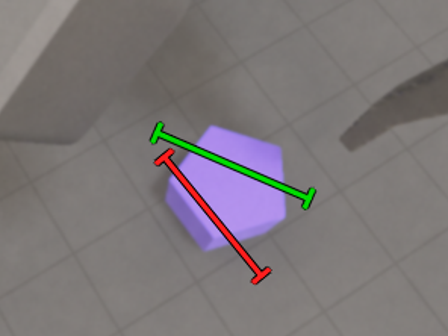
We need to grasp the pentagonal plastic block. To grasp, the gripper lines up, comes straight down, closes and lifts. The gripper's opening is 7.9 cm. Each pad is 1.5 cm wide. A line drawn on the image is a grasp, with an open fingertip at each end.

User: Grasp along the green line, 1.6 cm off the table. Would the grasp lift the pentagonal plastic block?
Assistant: Yes
